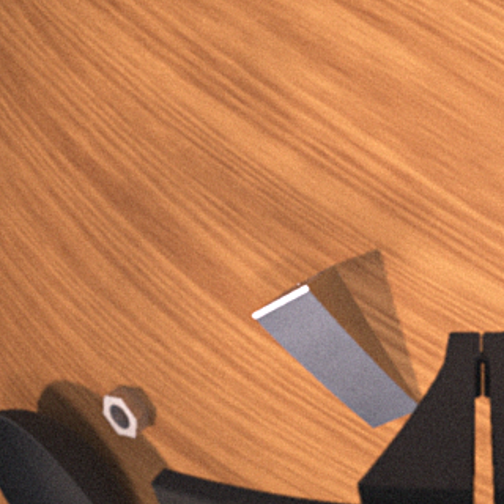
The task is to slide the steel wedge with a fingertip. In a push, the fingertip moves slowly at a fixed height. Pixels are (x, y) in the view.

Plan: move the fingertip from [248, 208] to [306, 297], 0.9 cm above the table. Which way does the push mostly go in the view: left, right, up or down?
down

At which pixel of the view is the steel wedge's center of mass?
[333, 340]

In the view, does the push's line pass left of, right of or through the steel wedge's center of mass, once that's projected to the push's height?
Through it

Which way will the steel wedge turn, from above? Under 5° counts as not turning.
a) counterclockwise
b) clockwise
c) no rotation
c
